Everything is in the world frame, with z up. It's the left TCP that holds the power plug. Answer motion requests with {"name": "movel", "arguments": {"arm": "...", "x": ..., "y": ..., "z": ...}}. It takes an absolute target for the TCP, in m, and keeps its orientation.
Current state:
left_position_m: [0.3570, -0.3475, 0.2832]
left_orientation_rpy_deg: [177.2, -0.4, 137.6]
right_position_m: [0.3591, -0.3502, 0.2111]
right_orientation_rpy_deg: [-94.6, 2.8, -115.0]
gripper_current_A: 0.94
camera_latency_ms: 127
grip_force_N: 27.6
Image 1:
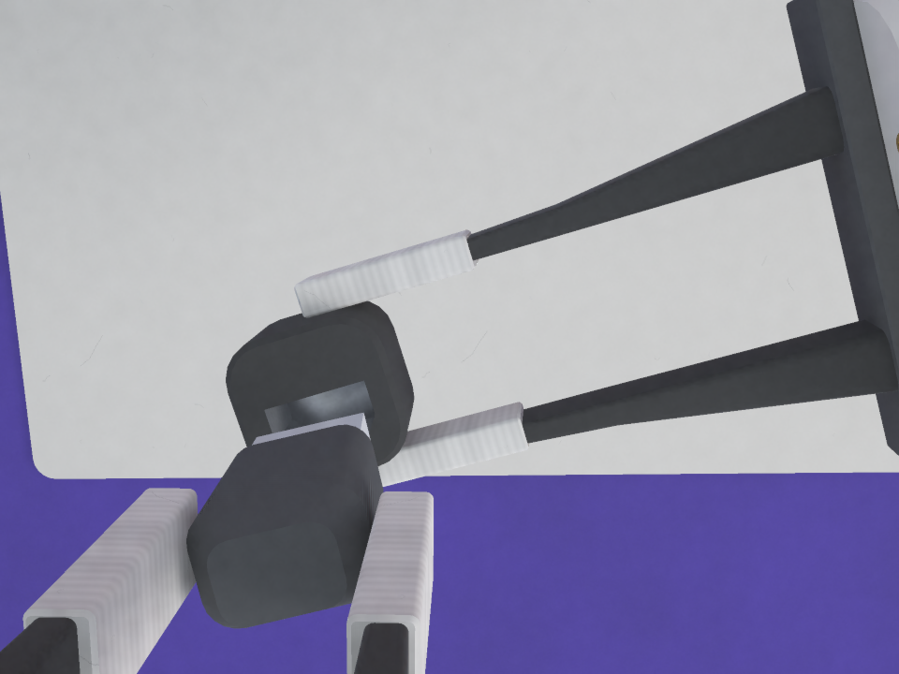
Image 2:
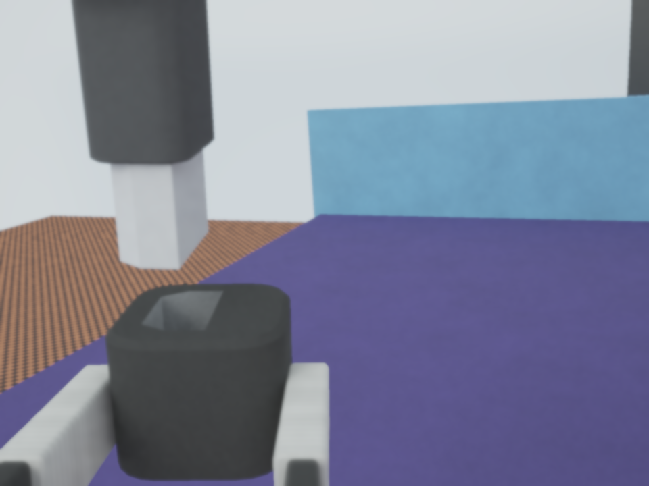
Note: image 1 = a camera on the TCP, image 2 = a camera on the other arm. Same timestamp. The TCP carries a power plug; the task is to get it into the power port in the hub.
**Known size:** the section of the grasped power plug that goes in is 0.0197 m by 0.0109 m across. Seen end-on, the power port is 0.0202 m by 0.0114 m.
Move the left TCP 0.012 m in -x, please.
{"name": "movel", "arguments": {"arm": "left", "x": 0.3450, "y": -0.3475, "z": 0.2832}}
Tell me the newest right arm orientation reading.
[-94.6, 2.8, -115.0]
